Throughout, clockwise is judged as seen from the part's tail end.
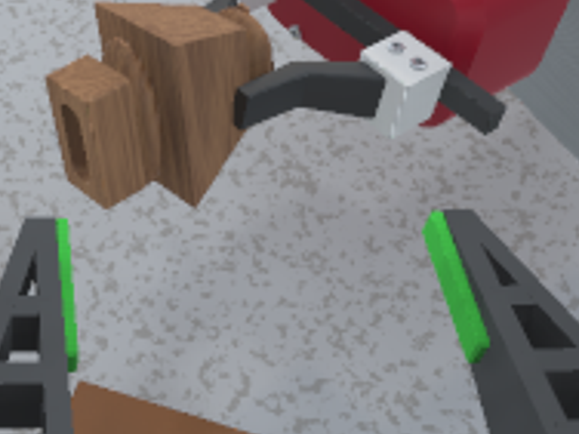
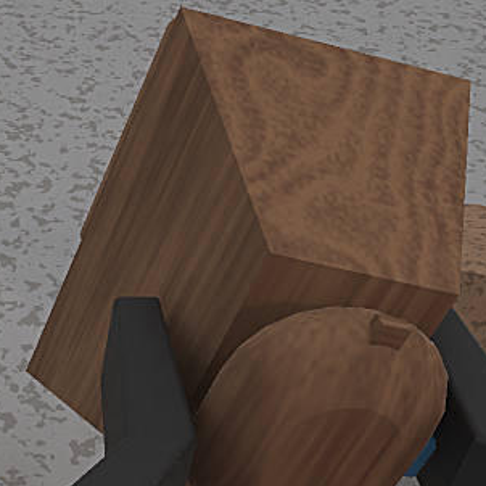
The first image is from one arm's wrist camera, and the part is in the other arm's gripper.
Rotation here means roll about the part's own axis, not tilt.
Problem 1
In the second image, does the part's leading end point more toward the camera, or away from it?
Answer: Away
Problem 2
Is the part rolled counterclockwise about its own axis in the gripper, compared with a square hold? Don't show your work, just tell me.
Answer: No
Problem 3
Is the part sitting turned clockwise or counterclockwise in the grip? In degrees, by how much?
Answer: 14° clockwise
